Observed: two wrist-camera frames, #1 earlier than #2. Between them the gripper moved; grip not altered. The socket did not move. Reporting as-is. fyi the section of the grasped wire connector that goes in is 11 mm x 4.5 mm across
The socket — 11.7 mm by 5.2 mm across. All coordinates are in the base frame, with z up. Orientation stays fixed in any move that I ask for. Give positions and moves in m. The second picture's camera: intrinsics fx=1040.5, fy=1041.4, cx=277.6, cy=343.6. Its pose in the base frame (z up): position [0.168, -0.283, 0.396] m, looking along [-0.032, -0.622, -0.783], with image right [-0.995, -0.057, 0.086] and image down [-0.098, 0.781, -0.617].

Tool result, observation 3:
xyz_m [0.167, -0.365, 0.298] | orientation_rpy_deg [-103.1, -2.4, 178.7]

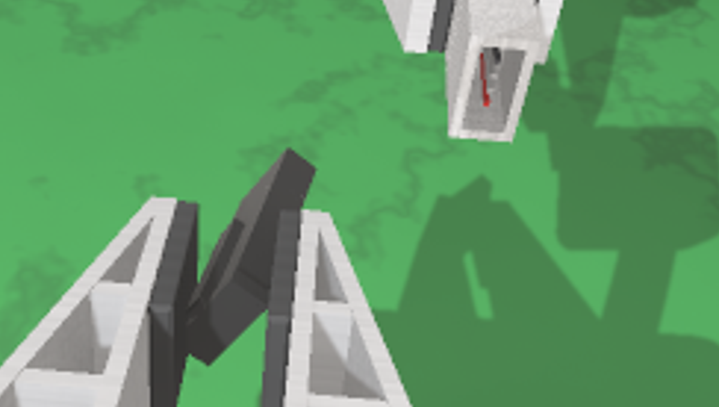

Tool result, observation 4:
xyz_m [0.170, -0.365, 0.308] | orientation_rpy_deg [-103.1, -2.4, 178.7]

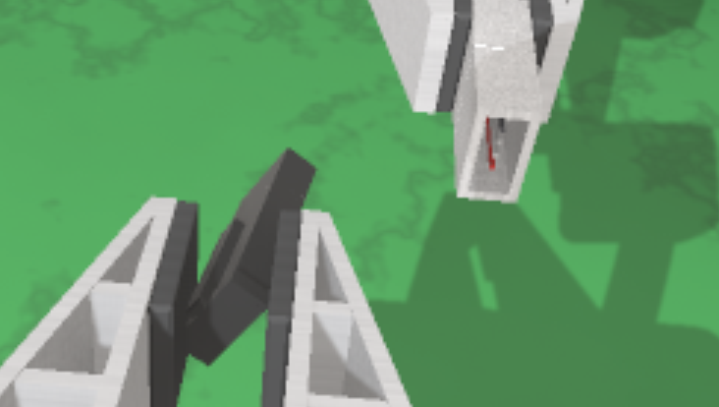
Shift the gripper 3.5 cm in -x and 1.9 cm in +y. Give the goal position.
[0.135, -0.346, 0.308]
